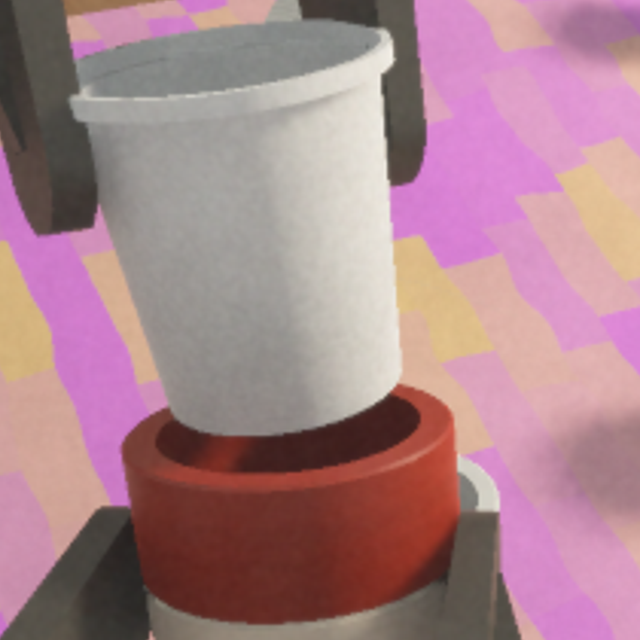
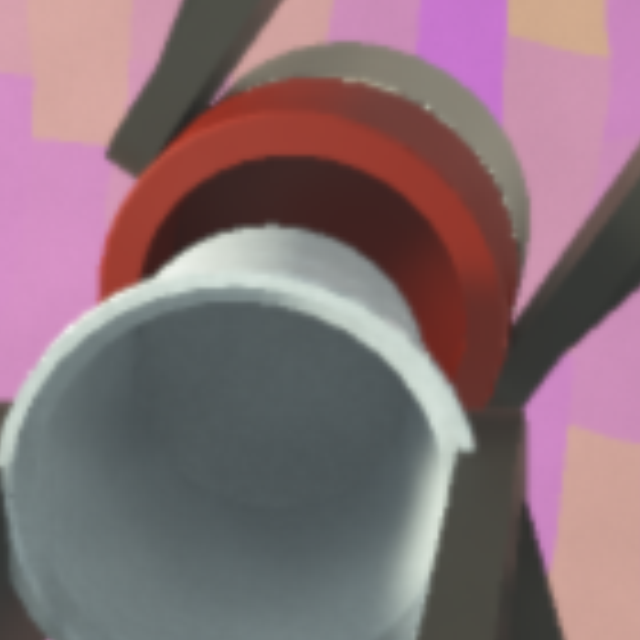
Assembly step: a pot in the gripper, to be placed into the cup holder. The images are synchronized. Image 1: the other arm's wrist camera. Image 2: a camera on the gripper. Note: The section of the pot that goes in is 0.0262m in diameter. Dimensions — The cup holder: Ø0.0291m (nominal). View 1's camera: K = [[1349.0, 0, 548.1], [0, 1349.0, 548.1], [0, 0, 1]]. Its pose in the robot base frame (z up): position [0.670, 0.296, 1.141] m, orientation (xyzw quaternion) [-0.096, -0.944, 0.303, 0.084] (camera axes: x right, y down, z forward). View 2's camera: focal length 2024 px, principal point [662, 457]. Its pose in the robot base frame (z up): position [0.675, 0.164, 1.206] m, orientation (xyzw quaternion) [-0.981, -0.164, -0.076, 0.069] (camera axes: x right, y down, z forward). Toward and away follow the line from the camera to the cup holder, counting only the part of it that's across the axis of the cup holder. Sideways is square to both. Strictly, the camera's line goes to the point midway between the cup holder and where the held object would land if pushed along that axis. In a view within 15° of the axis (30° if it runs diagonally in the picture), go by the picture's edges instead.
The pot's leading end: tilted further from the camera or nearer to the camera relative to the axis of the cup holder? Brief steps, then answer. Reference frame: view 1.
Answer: If it were straight, the pot would be seen about 73° from end-on
It's seen about 67° from end-on
Its back end leans 73 - 67 = 6° nearer to the camera, so its leading end points further from the camera
Final answer: Further

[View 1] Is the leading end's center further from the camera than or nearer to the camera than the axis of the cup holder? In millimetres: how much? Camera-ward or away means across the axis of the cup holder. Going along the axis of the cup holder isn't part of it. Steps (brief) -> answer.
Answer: View 1: leading end at [286, 383], cup holder at [289, 426]
View 2: leading end at [275, 373], cup holder at [302, 315]
Let g be the gap along the axis, d the offset away from view 1's camera, and s the offset to the right in view 1
s ≈ 0.2 mm
In view 1 it looks 4.8 mm out along the axis: 0.95 g + 0.32 d = 4.8
In view 2 it looks 5.6 mm out along the axis: 0.35 g + 0.93 d + 0.11 s = 5.6
Solving: g = 3.5 mm, d = 4.7 mm
Final answer: 4.7 mm further

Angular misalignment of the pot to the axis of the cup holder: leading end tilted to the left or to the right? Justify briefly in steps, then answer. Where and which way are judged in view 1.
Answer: Leading end at [286, 383]
30 mm back along its center line: [231, 113]
If it were straight, that would be at [253, 105]
The difference has a component of 23.1 px to the left
At about 9.93 px/mm, that's 23.1 / 9.93 = 2.3 mm
Its back end leans asin(2.3 / 30) = 4° that way, so its leading end points to the right
Final answer: Right
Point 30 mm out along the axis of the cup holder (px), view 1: [256, 147]
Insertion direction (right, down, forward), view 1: [0.03, 0.91, 0.42]
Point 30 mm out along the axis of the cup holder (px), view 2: [235, 437]
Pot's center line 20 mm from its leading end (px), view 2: [257, 441]
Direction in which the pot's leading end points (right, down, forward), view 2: [-0.11, -0.31, 0.95]
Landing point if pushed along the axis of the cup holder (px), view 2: [282, 360]
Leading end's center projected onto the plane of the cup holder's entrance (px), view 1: [289, 412]
